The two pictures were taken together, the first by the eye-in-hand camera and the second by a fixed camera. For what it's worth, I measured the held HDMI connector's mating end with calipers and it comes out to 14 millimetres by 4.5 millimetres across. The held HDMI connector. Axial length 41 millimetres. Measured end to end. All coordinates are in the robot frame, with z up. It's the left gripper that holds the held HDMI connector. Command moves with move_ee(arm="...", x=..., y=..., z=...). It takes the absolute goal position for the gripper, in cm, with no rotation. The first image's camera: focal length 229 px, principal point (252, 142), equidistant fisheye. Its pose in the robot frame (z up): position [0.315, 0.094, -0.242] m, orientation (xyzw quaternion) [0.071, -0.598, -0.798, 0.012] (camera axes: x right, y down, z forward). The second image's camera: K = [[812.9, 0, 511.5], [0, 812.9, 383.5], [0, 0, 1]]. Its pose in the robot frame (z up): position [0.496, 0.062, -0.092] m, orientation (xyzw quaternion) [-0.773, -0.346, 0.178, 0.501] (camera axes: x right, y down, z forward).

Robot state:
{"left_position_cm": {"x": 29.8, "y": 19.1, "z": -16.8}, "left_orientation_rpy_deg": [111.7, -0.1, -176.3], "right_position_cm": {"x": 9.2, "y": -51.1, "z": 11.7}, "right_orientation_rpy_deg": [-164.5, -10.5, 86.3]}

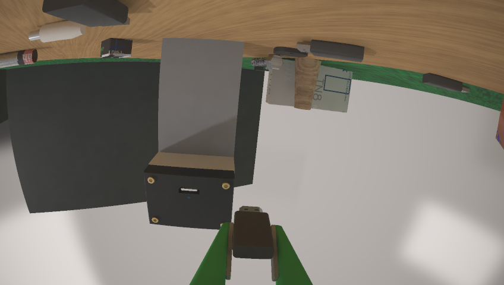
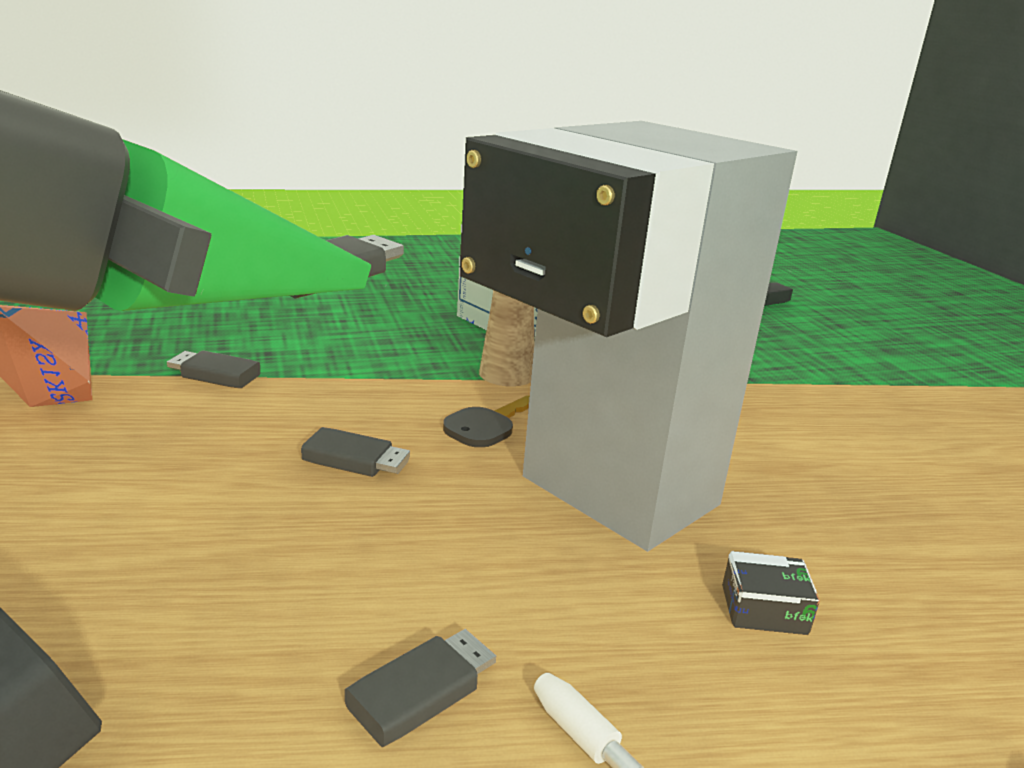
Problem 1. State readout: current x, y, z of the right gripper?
{"x": 9.2, "y": -51.1, "z": 11.7}

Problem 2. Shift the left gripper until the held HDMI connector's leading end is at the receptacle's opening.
move_ee(arm="left", x=33.8, y=21.2, z=-16.7)
